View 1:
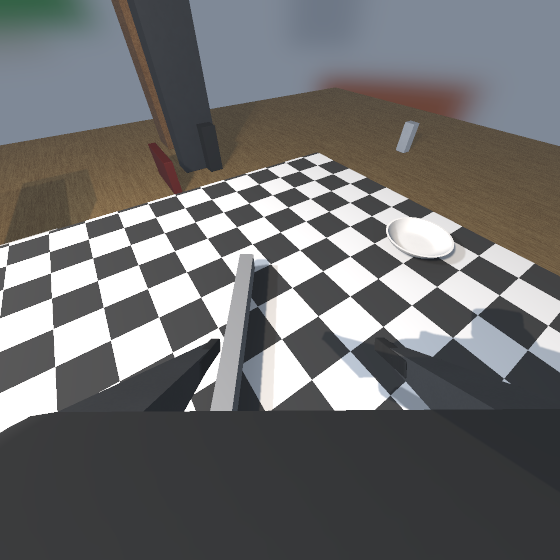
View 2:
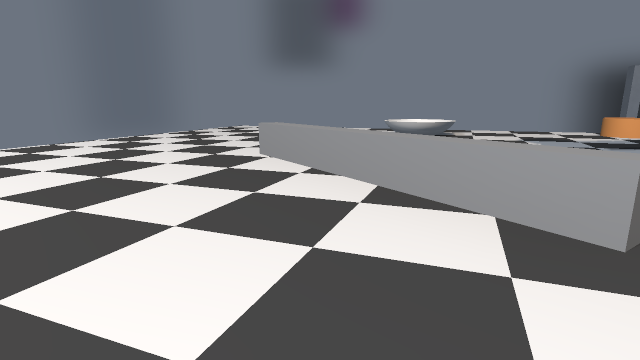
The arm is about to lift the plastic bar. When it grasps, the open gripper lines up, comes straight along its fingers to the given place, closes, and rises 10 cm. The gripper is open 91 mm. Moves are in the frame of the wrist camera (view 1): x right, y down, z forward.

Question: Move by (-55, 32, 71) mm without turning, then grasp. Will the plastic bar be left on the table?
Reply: Yes.

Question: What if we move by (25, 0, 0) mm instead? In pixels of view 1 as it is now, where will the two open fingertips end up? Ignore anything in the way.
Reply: (262, 344) and (416, 343)

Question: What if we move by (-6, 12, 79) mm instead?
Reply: (235, 334) and (333, 333)
